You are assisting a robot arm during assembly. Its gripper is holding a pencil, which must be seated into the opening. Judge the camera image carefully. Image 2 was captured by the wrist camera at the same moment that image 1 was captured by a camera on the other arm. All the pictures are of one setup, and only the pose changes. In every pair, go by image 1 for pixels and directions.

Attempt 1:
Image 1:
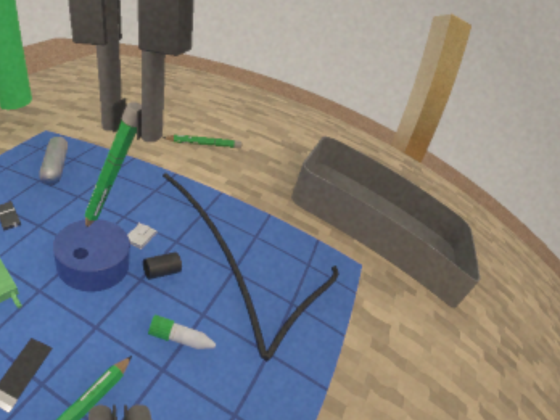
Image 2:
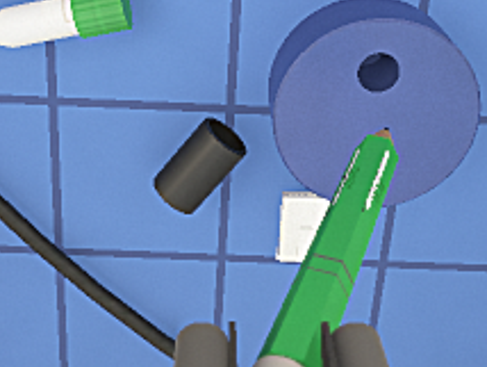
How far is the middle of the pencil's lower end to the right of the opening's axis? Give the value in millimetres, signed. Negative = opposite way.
6.0

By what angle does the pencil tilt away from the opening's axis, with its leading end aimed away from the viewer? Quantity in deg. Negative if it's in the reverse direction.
13
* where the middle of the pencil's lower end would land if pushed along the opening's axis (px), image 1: (88, 247)
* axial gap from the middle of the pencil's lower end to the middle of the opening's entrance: 20.4 mm

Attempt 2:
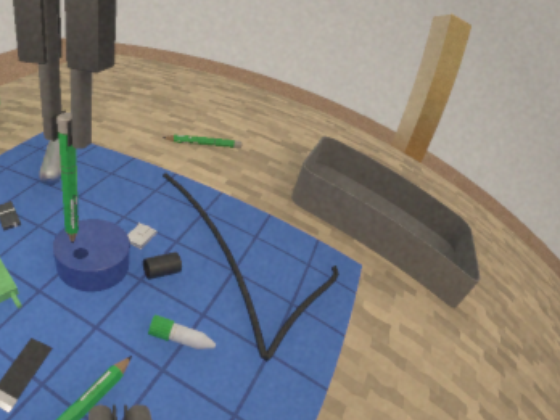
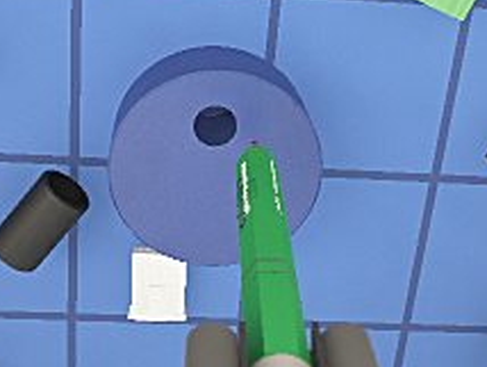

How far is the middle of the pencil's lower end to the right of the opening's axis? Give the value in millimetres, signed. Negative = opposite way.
-5.1

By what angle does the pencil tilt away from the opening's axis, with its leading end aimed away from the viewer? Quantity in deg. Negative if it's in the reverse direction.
2
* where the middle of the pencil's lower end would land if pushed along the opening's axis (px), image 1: (72, 245)
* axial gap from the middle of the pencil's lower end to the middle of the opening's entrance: 1.7 mm

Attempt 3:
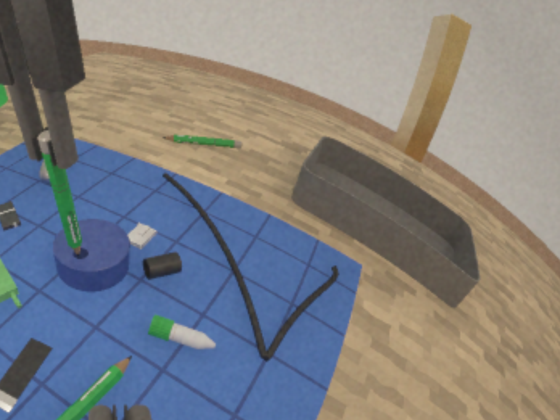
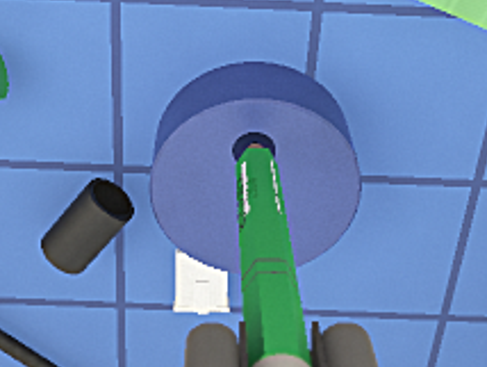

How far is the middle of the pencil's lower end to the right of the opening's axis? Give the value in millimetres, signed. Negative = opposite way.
-1.7

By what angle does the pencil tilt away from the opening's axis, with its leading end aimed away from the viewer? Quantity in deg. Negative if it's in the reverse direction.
6
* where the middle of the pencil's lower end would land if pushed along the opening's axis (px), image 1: (78, 255)
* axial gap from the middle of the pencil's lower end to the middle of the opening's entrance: 0.2 mm
